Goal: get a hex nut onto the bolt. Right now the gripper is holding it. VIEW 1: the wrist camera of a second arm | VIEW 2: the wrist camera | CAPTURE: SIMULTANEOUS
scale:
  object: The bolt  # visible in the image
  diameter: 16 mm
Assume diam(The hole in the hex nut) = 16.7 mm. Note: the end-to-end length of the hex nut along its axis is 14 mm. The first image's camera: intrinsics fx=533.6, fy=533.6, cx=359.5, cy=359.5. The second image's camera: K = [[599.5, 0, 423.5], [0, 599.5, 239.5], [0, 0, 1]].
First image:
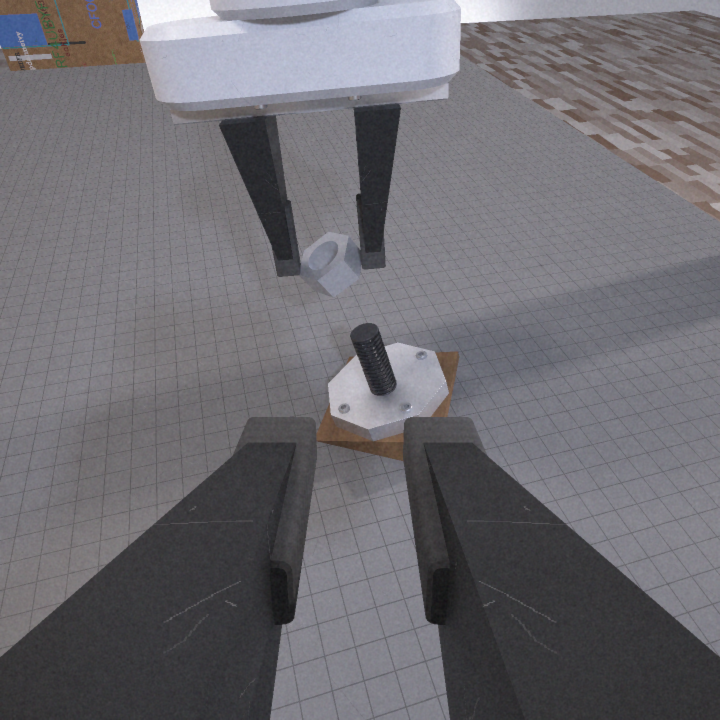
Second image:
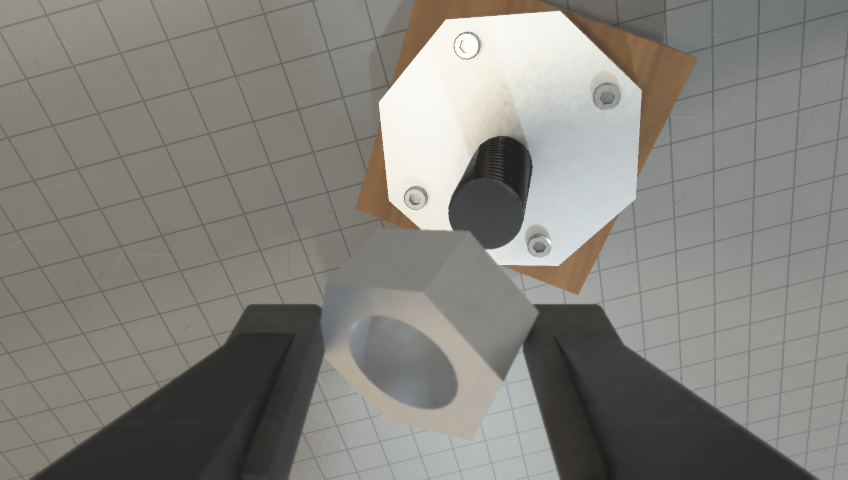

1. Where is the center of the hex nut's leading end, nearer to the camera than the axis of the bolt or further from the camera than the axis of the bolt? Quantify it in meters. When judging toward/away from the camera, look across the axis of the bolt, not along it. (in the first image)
Nearer, 0.0002 m

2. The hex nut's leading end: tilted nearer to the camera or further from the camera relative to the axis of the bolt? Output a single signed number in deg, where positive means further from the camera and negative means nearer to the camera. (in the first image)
11.5

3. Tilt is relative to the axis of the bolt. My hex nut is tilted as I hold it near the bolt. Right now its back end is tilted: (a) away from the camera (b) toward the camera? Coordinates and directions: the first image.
b

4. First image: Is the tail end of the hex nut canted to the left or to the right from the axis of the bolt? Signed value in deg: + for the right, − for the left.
-17.7
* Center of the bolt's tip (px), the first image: (363, 331)
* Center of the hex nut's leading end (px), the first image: (339, 273)
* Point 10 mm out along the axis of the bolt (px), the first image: (358, 316)
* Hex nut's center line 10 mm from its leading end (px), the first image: (327, 260)
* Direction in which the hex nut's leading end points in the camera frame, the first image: [0.52, 0.49, 0.70]
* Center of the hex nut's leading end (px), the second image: (445, 301)
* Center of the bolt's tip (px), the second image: (485, 215)
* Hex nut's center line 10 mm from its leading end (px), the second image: (413, 346)
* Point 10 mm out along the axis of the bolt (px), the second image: (478, 233)
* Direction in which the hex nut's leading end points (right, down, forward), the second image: [0.46, -0.55, 0.70]
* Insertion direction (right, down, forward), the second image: [0.21, -0.38, 0.90]
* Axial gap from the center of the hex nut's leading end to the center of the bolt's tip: 0.0365 m
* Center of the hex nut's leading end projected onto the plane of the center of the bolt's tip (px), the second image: (476, 217)
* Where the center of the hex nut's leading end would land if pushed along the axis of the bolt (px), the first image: (360, 332)
